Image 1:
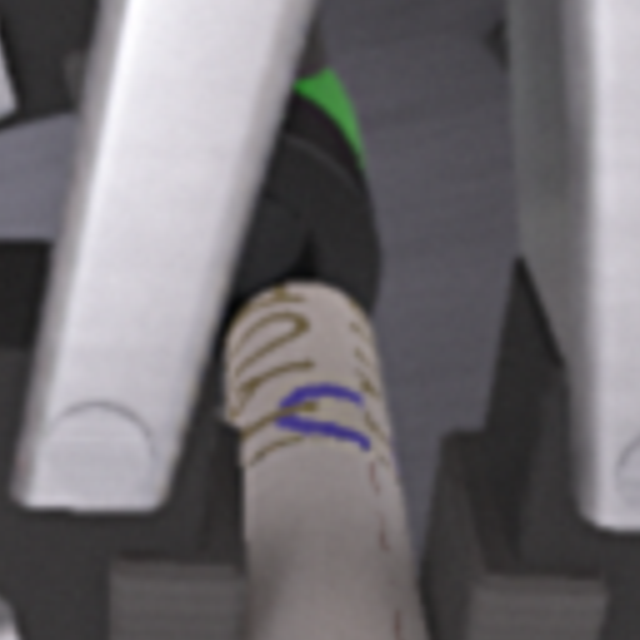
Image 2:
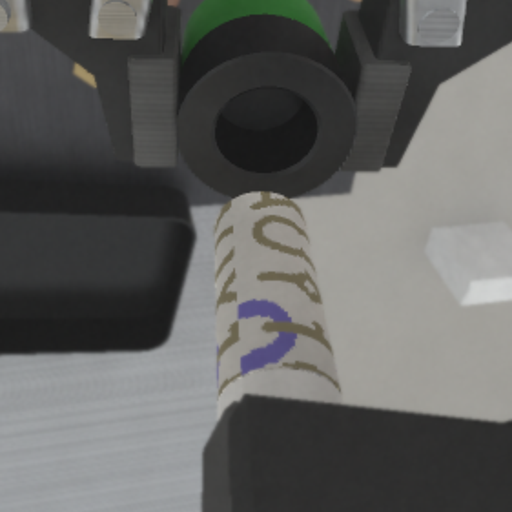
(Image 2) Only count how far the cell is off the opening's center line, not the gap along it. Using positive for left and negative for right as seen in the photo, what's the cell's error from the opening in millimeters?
+2 mm

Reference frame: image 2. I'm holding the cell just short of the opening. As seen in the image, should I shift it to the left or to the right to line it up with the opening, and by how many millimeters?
To the right, 2 mm

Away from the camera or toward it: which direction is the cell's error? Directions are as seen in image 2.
Away from the camera.
